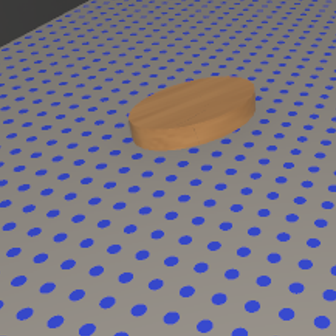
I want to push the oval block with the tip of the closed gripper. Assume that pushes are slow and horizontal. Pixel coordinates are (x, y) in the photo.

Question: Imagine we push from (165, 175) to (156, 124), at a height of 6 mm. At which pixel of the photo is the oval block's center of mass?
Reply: (195, 110)

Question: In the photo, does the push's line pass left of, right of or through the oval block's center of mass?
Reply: Left of it

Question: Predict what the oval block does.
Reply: It slides, and turns clockwise by about 20° (seen from above).
